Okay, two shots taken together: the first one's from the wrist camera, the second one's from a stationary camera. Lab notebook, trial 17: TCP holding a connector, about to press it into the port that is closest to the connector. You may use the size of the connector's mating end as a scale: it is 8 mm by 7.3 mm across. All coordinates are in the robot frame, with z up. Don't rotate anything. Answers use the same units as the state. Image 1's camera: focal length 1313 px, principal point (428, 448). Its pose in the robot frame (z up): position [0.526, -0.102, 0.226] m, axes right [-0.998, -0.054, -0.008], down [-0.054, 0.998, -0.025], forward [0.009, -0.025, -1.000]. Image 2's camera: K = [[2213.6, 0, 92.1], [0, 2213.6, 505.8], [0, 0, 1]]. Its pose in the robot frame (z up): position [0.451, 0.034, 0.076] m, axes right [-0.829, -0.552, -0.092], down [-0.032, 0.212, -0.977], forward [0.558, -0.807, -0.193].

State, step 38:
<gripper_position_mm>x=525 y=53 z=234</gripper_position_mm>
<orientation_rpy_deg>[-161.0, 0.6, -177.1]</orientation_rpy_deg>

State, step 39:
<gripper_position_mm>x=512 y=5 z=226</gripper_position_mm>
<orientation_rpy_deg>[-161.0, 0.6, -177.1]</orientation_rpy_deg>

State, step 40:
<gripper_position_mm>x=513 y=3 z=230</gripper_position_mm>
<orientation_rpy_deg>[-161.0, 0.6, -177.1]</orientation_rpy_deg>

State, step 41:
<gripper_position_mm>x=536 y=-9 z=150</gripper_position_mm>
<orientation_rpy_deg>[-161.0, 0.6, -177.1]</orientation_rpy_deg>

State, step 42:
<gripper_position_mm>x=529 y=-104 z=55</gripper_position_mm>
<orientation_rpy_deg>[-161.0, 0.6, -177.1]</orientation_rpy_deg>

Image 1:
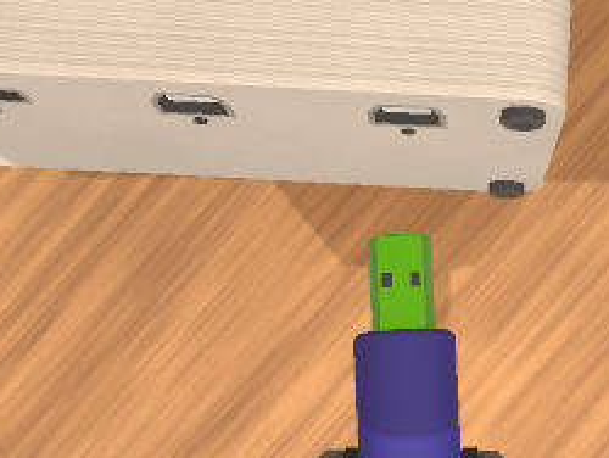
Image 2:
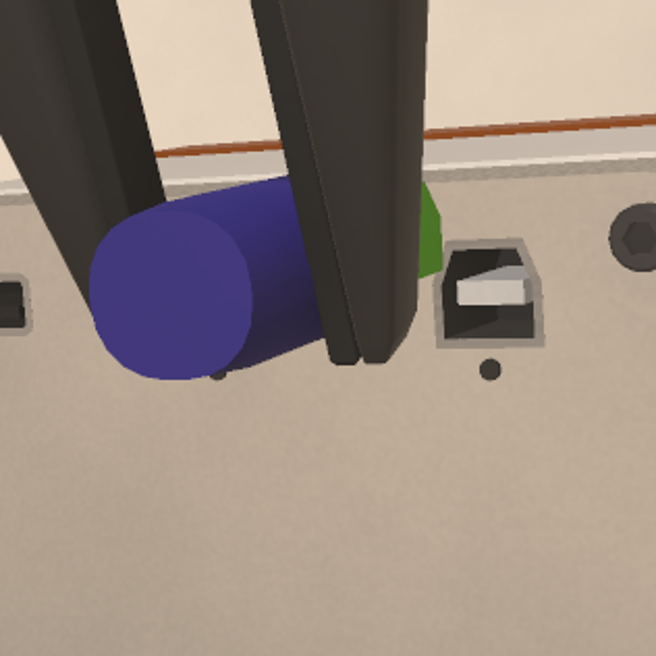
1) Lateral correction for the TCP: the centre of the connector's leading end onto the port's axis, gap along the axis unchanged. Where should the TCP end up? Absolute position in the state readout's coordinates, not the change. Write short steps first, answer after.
Now at x=529 y=-104 z=55
Move by x=0 y=0 z=-8
x: 529 + 0 = 529
y: -104 + 0 = -104
z: 55 - 8 = 47
So: x=529 y=-104 z=47
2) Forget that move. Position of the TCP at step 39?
x=512 y=5 z=226
